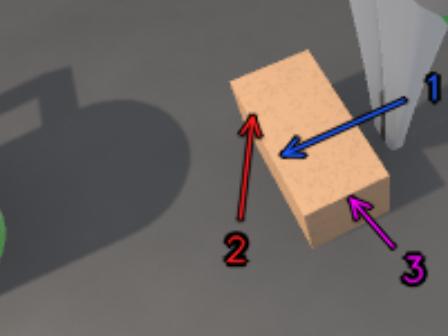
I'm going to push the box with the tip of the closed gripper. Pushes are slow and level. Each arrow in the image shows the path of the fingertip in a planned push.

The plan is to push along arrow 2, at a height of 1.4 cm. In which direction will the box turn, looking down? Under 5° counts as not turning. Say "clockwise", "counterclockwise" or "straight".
clockwise

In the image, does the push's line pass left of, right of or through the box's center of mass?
Left of it

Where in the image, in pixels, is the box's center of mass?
(310, 146)

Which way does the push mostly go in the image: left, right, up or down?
up

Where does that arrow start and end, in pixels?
From (240, 218) to (252, 117)
